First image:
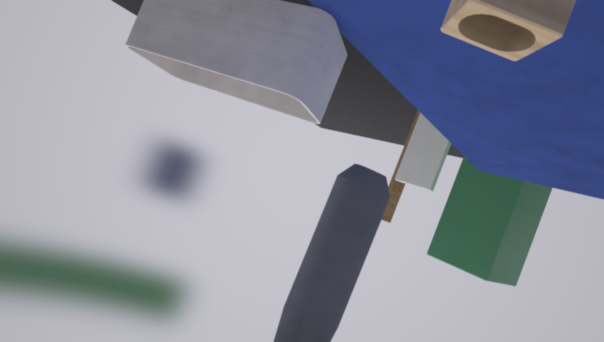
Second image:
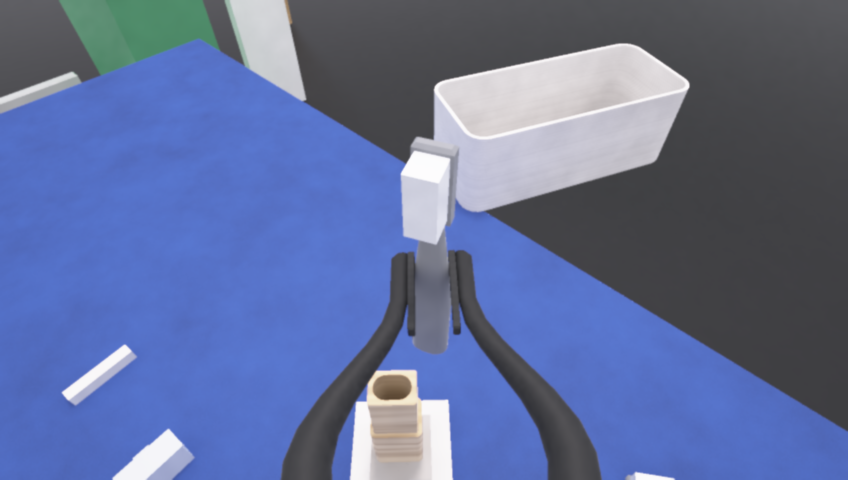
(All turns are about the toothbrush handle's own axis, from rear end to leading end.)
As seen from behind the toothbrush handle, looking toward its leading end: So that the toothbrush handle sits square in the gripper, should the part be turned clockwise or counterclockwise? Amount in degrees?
20.2° counterclockwise
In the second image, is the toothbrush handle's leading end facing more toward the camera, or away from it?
away
